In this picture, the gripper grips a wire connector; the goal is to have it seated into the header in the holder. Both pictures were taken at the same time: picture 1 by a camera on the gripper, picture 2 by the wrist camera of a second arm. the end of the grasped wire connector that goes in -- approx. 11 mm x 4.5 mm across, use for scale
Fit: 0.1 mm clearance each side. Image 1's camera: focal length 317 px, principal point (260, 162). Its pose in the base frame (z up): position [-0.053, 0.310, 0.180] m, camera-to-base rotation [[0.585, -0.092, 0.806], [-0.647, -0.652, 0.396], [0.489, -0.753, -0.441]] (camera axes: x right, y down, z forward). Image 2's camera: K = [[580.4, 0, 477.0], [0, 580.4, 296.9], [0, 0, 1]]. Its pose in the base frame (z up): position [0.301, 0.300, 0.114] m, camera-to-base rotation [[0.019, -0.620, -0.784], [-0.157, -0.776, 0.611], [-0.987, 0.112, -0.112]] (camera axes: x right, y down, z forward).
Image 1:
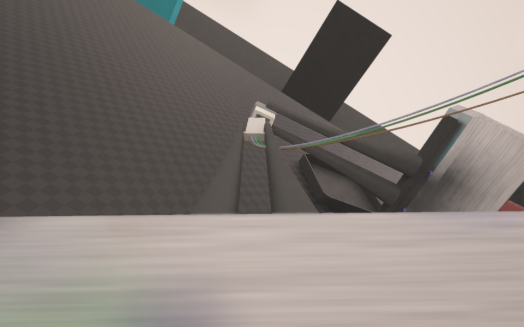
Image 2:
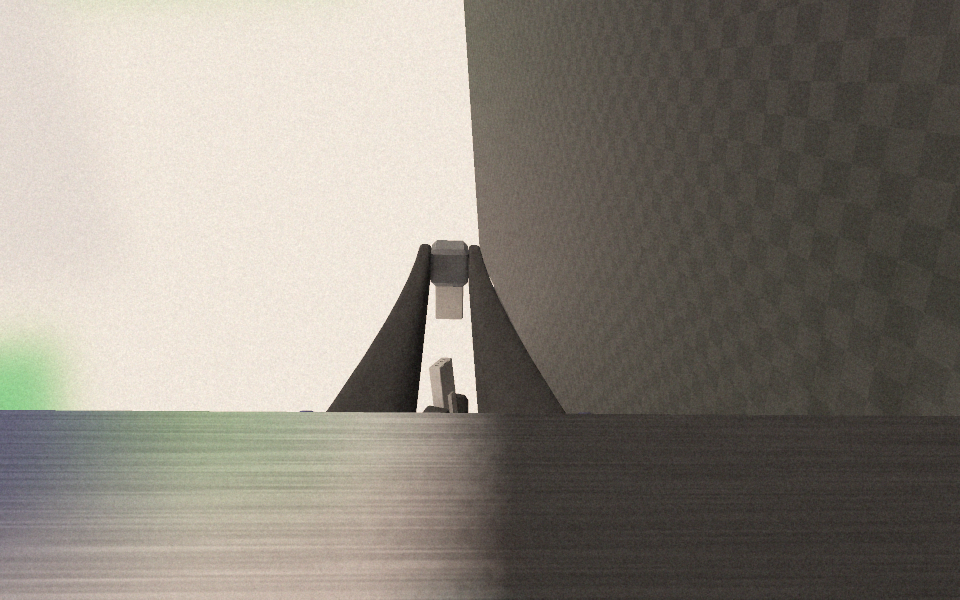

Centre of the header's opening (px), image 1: (262, 119)
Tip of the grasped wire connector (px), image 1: (257, 120)
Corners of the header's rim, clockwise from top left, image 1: (256, 113), (270, 119), (268, 125), (254, 119)
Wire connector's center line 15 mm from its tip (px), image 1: (255, 129)
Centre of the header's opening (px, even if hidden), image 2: (448, 312)
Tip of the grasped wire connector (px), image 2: (440, 362)
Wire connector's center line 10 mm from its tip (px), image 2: (443, 387)
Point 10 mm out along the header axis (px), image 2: (448, 339)
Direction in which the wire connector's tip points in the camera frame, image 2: [-0.10, -0.97, -0.23]
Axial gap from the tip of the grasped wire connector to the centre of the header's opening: 20.7 mm
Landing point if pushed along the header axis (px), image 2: (441, 308)
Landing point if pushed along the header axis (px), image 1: (258, 113)

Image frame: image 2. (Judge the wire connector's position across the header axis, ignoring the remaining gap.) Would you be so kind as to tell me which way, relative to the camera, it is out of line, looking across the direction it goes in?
Away from the camera

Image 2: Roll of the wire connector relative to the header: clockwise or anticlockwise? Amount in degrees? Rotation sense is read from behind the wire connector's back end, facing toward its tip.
24 degrees anticlockwise

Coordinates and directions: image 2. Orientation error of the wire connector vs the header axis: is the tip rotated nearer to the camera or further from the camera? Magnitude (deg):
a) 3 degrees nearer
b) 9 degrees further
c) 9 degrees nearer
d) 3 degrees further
d

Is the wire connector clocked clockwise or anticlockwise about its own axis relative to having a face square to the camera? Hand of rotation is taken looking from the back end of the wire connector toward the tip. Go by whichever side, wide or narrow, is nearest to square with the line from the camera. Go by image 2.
Anticlockwise

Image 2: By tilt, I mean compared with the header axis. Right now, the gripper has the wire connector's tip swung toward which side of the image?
Left
